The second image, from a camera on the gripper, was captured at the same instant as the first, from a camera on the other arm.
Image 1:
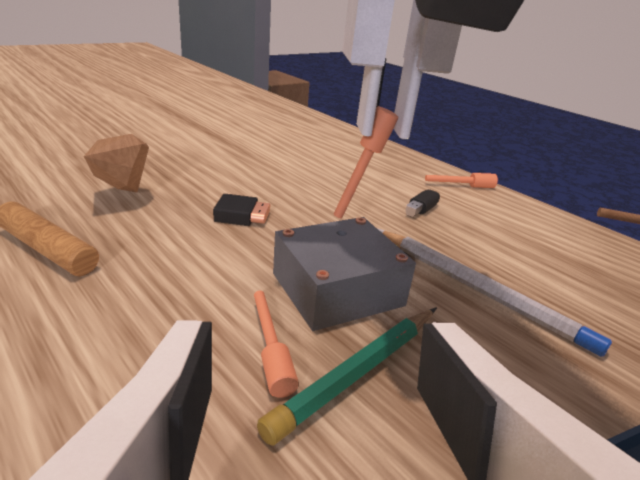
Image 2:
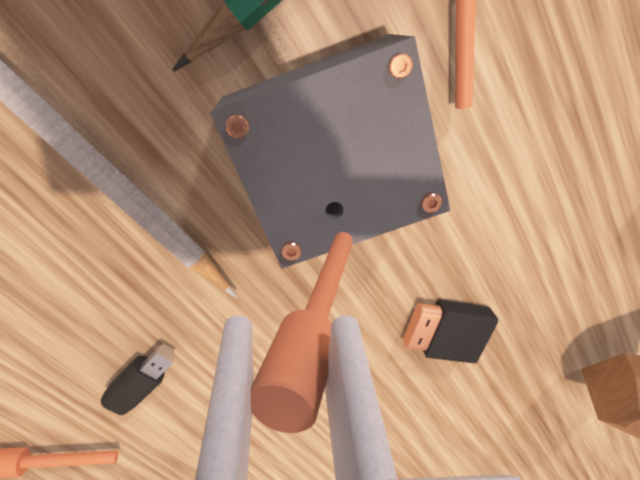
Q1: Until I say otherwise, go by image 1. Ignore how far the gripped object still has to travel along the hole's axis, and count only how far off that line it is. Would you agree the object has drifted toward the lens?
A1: No

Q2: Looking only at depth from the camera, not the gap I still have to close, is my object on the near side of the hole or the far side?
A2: It's on the far side.

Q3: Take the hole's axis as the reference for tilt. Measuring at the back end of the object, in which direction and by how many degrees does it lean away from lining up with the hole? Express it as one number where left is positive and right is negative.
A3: -17°

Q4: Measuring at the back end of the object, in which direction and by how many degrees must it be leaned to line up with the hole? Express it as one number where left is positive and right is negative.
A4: +17°

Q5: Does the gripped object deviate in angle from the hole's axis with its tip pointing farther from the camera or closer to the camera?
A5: Closer

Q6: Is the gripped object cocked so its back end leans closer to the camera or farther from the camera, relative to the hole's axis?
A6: Farther
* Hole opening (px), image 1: (341, 233)
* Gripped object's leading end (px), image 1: (337, 215)
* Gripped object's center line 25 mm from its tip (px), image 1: (356, 176)
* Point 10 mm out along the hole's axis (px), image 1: (343, 217)
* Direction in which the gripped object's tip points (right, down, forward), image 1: [-0.39, 0.82, 0.42]
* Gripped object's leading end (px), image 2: (343, 240)
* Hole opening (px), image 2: (334, 210)
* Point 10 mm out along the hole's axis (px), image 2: (338, 224)
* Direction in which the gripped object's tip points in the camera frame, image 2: [0.22, -0.46, 0.86]
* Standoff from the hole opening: 7.6 mm
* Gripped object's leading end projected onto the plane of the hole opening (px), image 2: (340, 229)
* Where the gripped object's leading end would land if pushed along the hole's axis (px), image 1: (336, 227)
